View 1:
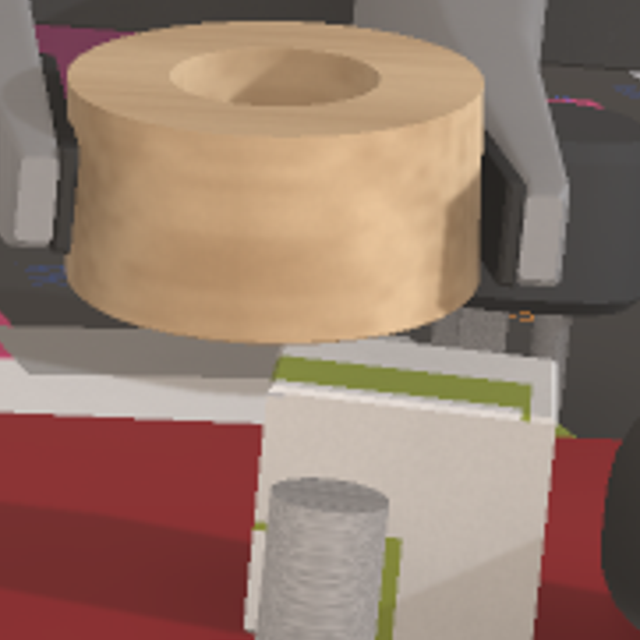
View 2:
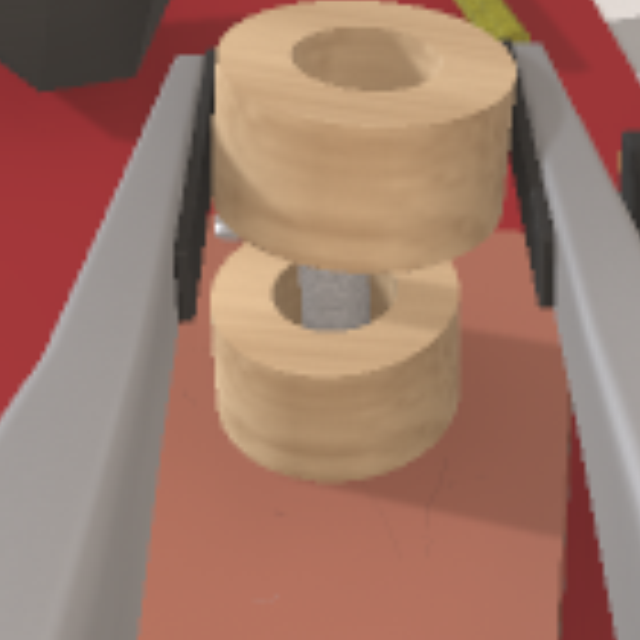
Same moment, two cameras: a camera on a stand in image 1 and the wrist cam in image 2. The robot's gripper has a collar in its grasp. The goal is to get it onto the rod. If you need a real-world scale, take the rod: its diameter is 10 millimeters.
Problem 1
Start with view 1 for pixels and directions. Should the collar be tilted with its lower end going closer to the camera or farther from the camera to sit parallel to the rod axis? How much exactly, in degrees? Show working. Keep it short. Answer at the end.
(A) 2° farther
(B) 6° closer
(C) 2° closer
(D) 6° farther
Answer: Lower end at [272, 276]
10 mm back along its center line: [273, 167]
If it were straight, that would be at [283, 165]
The difference has a component of 2.3 px closer to the camera
At about 2.33 px/mm, that's 2.3 / 2.33 = 1.0 mm
Its rear end leans asin(1.0 / 10) = 6° that way, so its lower end points farther from the camera
Final answer: B

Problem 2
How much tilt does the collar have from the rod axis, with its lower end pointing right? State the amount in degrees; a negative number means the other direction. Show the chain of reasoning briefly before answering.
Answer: Lower end at [272, 276]
10 mm back along its center line: [273, 167]
If it were straight, that would be at [283, 165]
The difference has a component of 9.0 px left
At about 11.39 px/mm, that's 9.0 / 11.39 = 0.8 mm
Its rear end leans asin(0.8 / 10) = 5° that way, so its lower end points right
Final answer: 5

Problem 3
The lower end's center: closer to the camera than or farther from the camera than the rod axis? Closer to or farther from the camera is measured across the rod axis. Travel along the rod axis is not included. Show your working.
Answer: View 1: lower end at [272, 276], rod at [329, 495]
View 2: lower end at [357, 193], rod at [330, 176]
Let g be the gap along the axis, d the offset away from view 1's camera, and s the offset to the right in view 1
s ≈ -6.8 mm
In view 1 it looks 18.5 mm out along the axis: 0.96 g + 0.28 d = 18.5
In view 2 it looks -2.2 mm out along the axis: 0.83 g - 0.55 d + 0.09 s = -2.2
Solving: g = 12.8 mm, d = 22.2 mm
Final answer: Farther

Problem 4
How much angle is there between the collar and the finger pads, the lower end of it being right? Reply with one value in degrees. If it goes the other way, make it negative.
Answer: 5
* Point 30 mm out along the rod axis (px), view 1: [366, 144]
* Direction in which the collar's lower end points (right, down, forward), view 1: [-0.01, 0.97, 0.23]
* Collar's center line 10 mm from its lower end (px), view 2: [362, 120]
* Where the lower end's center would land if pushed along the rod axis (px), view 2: [360, 279]
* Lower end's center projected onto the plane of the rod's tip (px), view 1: [257, 417]
